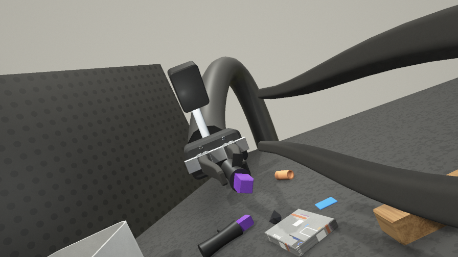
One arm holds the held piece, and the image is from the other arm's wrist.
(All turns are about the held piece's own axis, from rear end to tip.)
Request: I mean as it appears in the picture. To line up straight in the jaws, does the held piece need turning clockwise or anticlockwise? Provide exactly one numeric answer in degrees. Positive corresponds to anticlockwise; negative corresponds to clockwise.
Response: +26.0
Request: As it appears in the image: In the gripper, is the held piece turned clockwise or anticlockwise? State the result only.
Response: Clockwise
